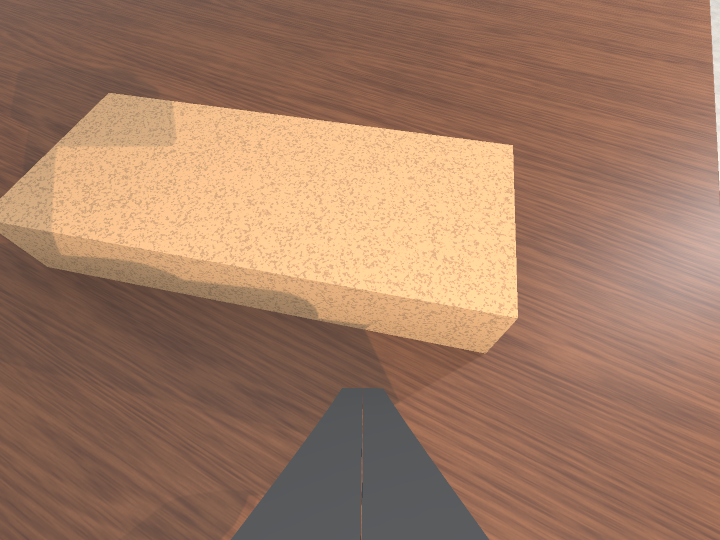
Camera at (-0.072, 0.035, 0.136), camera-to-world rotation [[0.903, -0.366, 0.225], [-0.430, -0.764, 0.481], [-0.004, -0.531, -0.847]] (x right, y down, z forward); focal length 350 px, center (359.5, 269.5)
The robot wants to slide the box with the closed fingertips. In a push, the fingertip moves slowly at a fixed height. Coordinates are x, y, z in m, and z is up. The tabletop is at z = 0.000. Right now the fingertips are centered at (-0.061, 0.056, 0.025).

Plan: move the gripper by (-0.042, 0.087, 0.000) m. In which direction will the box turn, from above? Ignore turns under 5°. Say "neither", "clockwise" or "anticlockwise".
clockwise

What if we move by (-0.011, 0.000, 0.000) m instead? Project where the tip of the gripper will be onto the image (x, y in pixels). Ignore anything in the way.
(328, 416)
